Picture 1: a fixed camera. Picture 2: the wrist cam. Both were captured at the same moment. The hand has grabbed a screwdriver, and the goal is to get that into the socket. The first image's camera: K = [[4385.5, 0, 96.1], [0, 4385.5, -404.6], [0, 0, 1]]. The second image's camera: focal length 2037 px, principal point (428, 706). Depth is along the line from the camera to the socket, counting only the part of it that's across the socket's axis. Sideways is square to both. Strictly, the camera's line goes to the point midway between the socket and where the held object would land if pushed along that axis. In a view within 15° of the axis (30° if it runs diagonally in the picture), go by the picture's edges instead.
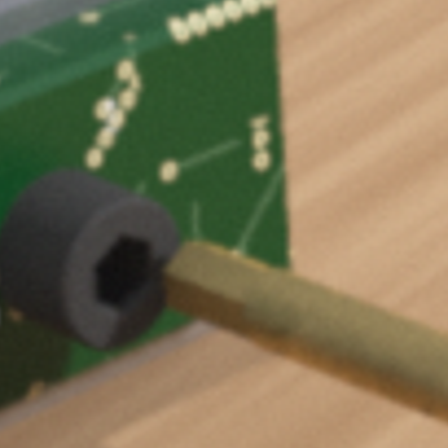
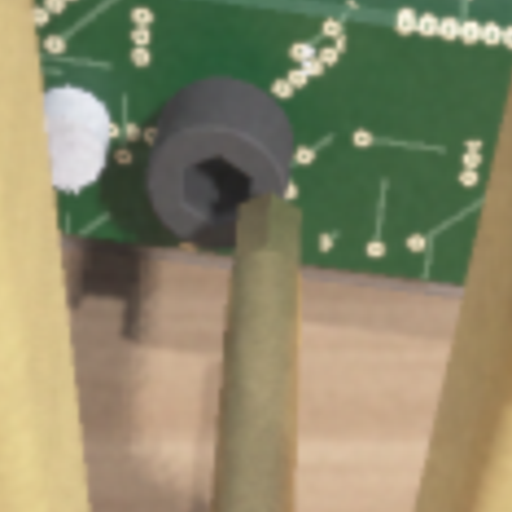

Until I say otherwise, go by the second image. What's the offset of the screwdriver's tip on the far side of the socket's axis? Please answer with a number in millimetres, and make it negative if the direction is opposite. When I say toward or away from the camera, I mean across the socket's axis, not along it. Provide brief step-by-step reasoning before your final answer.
The second image: tip at (269, 221), socket at (216, 191)
The first image: tip at (187, 274), socket at (124, 275)
Let g be the gap along the axis, d the offset away from the second image's camera, and s the offset to the right in the second image
s ≈ 5.4 mm
In the second image it looks 1.6 mm out along the axis: 0.53 g + 0.85 d - 0.02 s = 1.6
In the first image it looks -2.2 mm across the axis (down is positive): 0.84 d - 0.55 s = -2.2
Solving: g = 1.8 mm, d = 0.9 mm
=> 0.9

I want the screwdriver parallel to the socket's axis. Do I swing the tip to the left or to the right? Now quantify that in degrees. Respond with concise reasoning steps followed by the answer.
Tip at (269, 221)
30 mm back along its center line: (257, 420)
If it were straight, that would be at (240, 418)
The difference has a component of 17.9 px to the right
At about 12.0 px/mm, that's 17.9 / 12.0 = 1.5 mm
Its rear end leans asin(1.5 / 30) = 3° that way, so its tip points to the left
=> 3 deg right
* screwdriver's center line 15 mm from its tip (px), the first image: (316, 326)
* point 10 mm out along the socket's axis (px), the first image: (204, 311)
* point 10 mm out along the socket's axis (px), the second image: (205, 251)
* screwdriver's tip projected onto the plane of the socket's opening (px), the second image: (270, 210)
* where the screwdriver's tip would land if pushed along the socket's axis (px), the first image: (172, 268)
